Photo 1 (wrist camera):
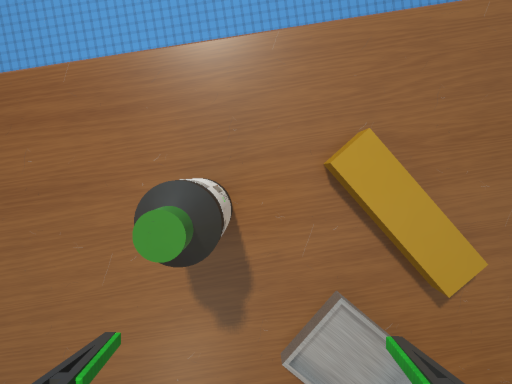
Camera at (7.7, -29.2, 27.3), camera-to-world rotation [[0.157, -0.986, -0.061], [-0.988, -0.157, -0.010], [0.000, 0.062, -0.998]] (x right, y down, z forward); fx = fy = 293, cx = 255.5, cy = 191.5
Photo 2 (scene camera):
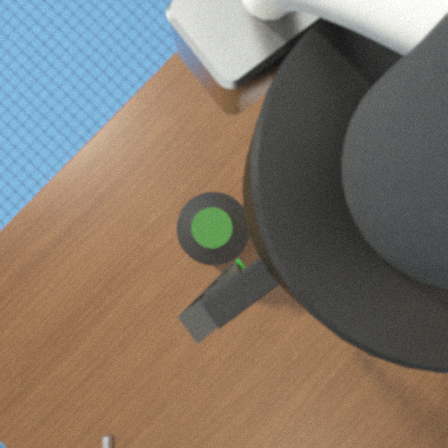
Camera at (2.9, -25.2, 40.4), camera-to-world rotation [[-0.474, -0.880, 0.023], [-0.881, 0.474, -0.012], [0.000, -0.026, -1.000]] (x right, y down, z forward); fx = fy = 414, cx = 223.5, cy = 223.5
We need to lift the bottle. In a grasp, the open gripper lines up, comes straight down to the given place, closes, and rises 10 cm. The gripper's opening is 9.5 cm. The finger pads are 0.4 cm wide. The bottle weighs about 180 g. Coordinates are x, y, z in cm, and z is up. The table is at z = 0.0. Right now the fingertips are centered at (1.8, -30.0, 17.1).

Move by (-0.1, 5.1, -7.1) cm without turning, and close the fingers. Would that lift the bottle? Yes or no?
No
